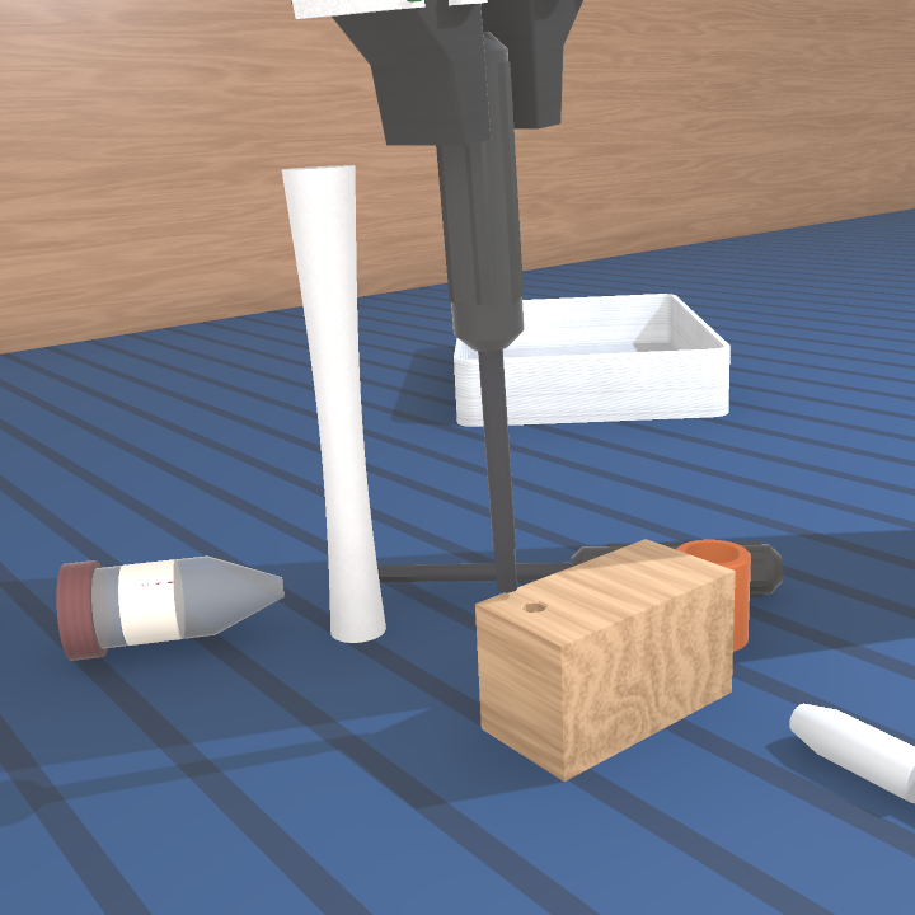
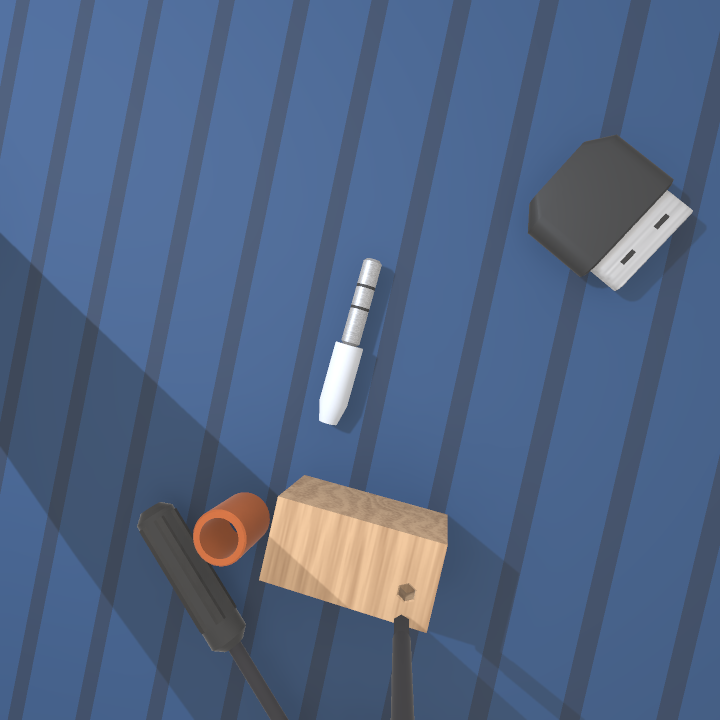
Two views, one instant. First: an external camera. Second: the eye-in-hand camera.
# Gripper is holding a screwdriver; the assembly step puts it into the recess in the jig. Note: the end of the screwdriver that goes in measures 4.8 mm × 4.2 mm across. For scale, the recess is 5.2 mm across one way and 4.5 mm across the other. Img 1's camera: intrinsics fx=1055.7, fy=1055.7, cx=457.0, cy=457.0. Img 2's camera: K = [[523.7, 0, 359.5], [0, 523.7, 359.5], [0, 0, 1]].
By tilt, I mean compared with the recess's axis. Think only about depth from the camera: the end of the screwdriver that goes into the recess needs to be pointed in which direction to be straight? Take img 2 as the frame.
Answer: Toward the camera
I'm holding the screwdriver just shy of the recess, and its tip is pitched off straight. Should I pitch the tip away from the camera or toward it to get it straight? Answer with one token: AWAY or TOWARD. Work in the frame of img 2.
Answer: TOWARD
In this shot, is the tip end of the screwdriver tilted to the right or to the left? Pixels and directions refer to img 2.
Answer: It's tilted to the left.
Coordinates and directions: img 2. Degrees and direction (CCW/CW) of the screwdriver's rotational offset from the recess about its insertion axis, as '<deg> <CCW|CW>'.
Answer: 14 CCW
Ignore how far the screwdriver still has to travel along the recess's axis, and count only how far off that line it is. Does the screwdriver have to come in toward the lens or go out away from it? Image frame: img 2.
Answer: in
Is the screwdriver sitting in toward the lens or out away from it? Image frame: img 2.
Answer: out
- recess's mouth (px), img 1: (534, 606)
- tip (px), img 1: (507, 588)
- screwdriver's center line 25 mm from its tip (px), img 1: (499, 480)
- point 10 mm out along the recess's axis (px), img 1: (532, 561)
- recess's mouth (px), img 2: (406, 593)
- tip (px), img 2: (401, 622)
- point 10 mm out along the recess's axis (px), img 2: (403, 609)
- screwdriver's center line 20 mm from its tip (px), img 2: (401, 660)
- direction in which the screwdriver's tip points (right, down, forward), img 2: [0.07, 0.03, 1.00]
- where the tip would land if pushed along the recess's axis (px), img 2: (401, 619)
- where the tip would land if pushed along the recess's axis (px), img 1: (507, 595)
